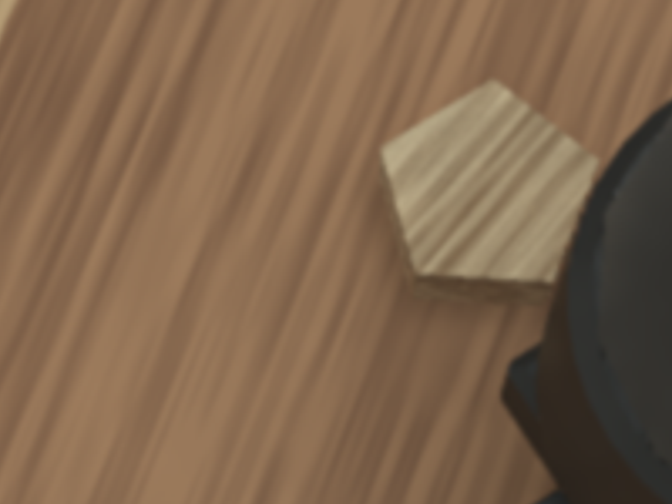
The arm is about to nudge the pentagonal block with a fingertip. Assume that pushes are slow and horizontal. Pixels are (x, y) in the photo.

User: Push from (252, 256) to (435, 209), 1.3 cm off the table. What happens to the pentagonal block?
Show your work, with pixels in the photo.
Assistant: In the photo, it goes mostly right.
The center of mass is at (485, 202). Projected to the push's height, it's at (486, 196).
The push's line passes through the center of mass.
Pushing right, through the center of mass, slides it with almost no turn.
Answer: It slides along with almost no turn.
